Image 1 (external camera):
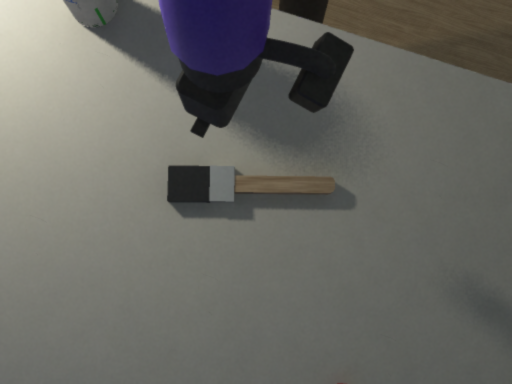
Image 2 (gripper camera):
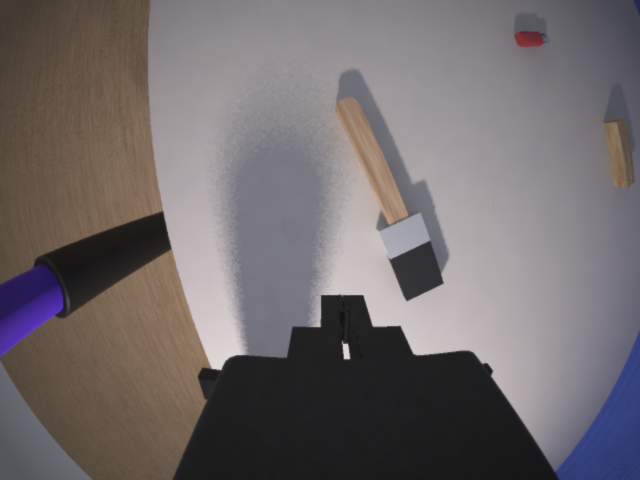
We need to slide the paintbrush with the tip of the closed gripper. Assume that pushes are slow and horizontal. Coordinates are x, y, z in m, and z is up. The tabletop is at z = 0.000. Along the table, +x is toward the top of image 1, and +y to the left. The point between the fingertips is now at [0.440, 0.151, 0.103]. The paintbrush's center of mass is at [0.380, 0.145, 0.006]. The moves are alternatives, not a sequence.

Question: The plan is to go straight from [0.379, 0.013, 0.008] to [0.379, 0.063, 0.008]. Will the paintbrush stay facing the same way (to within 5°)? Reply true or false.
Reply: true

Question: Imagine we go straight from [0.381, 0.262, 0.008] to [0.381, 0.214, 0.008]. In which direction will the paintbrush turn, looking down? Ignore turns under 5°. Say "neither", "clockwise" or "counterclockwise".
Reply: neither

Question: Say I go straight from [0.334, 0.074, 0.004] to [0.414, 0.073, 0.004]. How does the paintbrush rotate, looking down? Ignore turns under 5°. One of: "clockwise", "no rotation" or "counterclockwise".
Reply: counterclockwise

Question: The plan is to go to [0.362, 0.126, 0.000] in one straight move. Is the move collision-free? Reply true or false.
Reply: false

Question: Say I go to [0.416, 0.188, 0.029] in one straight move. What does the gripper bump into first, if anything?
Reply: Nothing

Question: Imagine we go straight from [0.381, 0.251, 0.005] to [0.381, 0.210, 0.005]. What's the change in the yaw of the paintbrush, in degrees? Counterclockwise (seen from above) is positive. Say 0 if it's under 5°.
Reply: 0
